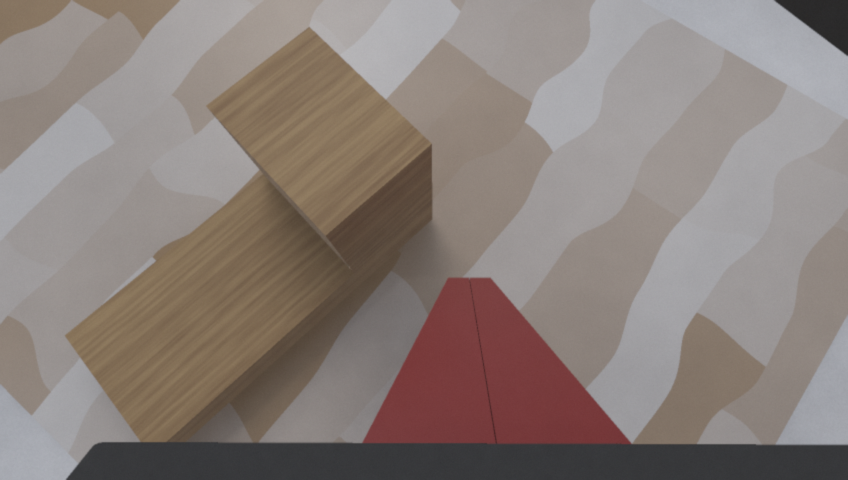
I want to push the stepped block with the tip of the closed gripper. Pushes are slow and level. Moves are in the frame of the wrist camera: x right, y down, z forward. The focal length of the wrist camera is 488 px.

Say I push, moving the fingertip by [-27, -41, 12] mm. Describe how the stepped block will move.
It slides, and turns counterclockwise by about 20° (seen from above).

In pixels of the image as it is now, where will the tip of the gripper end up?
[377, 168]

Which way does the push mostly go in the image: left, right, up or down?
up

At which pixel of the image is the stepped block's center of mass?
[291, 227]
